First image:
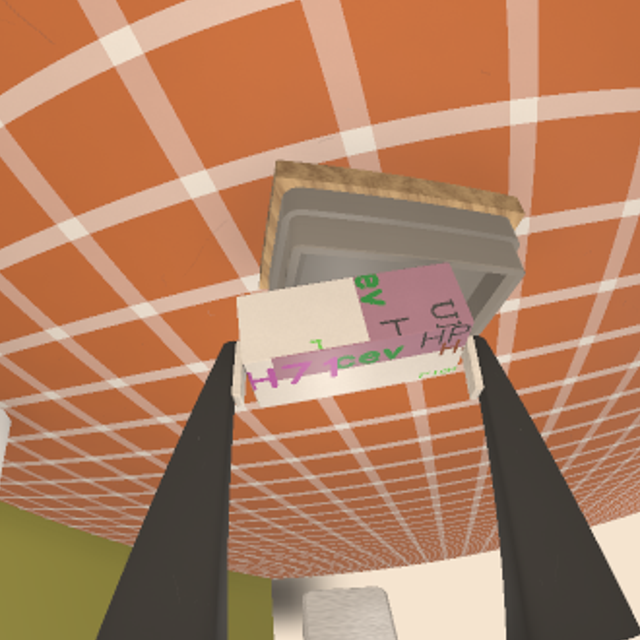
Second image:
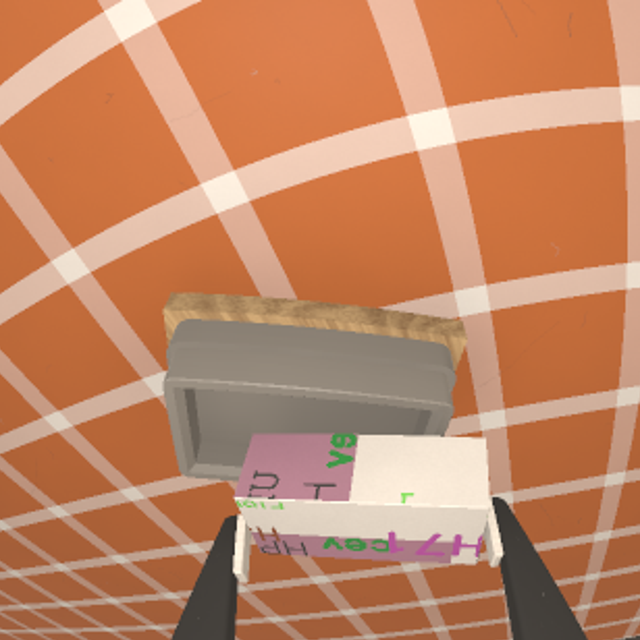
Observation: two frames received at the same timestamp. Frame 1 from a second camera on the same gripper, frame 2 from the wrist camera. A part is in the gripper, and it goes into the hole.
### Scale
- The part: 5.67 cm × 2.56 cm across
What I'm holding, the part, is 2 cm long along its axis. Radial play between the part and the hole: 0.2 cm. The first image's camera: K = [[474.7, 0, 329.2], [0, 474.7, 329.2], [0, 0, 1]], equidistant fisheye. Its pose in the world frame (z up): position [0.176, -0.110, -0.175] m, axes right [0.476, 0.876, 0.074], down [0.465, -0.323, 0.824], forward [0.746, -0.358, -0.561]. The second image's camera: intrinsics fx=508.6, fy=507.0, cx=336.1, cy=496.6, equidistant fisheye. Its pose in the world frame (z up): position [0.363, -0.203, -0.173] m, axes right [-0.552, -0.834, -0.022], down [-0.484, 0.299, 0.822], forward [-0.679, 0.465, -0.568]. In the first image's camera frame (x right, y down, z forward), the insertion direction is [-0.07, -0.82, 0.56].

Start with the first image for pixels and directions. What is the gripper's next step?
Tilt the part's back end 6° left, pivoting on its leading end. Roll it 14° clockwise, as seen from its back end. Move the part 15.7 mm right and 7.9 mm to the far side. Then slide it straight in.
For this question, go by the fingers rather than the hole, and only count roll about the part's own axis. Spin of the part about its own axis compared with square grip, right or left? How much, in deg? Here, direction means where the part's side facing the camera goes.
left, 2°
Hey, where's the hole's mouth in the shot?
(399, 302)
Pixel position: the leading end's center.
(345, 306)
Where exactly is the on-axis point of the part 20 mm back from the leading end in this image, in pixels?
(361, 368)
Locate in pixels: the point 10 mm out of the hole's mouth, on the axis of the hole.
(405, 329)
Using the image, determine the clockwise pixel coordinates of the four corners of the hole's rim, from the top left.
(307, 259), (508, 279), (468, 334), (291, 324)
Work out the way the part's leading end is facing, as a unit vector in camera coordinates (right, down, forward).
[-0.18, -0.82, 0.54]
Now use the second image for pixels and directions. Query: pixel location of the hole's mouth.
(303, 443)
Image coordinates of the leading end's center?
(370, 467)
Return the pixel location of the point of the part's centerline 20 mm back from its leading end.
(362, 533)
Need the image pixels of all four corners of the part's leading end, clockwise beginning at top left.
(253, 432), (485, 437), (475, 499), (275, 492)
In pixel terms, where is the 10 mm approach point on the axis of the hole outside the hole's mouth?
(301, 474)
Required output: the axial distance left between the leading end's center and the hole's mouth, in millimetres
4.5 mm
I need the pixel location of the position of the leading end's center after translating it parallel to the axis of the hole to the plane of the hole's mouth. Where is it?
(369, 453)
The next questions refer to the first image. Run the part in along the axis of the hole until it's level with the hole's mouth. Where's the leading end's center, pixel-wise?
(344, 294)
